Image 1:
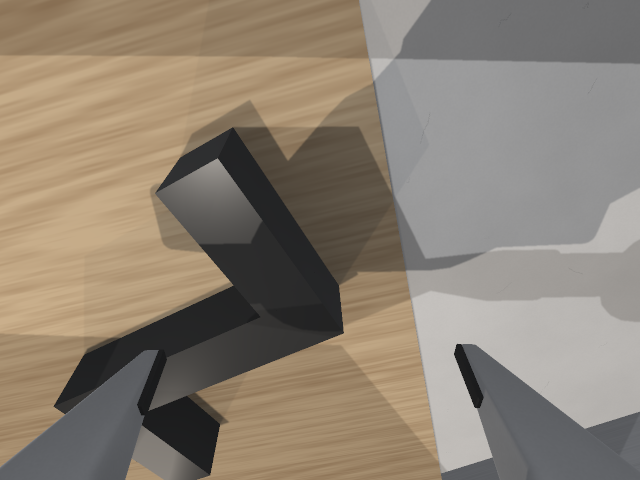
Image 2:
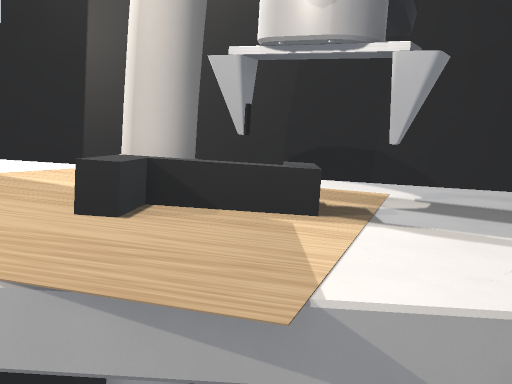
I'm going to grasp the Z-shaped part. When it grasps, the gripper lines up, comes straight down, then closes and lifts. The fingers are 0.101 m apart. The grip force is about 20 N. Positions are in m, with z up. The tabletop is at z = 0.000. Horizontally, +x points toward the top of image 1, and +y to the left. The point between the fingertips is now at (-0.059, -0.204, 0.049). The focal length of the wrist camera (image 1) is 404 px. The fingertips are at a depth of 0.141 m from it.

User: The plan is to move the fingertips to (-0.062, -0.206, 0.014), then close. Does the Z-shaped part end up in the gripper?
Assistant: Yes

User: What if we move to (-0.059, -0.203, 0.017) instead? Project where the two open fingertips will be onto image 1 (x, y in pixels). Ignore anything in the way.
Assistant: (186, 293) and (429, 290)
